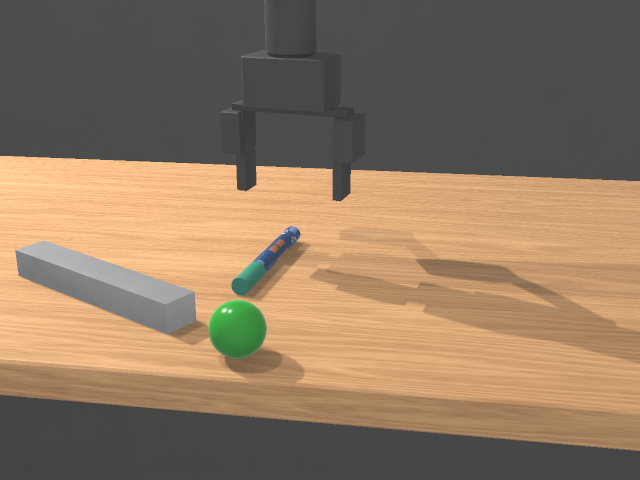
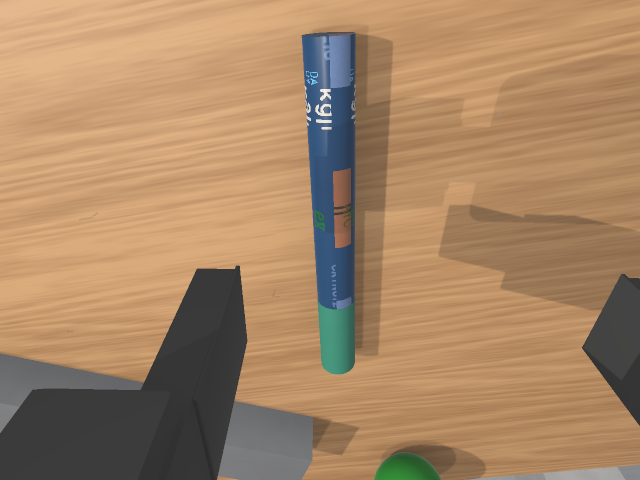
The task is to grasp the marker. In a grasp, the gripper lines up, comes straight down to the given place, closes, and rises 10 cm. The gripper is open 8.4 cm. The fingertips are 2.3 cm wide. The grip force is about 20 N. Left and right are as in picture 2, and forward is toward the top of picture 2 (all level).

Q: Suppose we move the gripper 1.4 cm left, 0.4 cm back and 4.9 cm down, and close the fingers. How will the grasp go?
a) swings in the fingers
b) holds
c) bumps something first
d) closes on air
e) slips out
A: d

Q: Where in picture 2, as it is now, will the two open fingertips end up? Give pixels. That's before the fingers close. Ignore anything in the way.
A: (229, 220) and (471, 226)
